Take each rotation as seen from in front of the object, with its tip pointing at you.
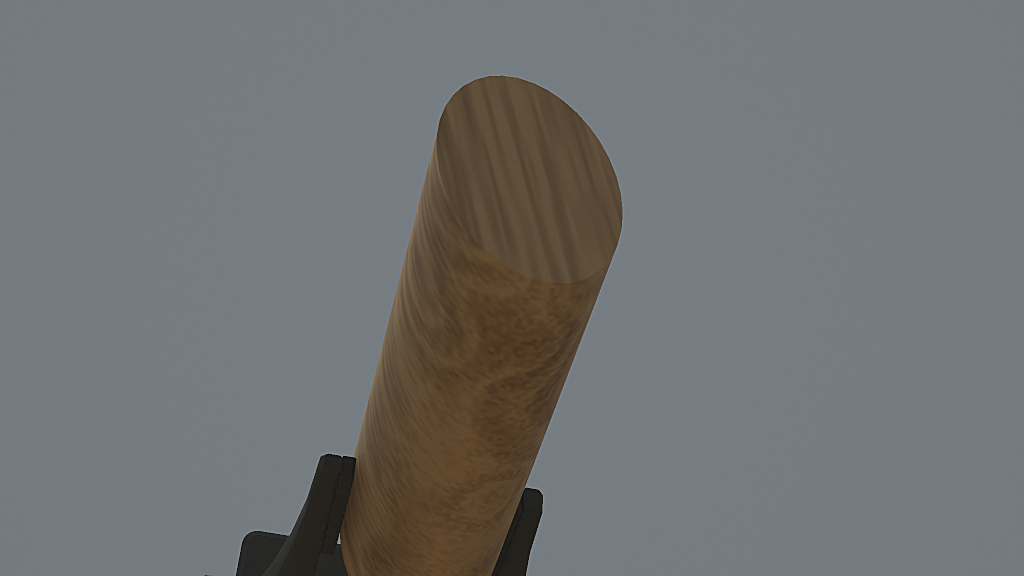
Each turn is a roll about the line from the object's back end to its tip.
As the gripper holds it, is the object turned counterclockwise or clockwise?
counterclockwise
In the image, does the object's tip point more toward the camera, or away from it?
toward
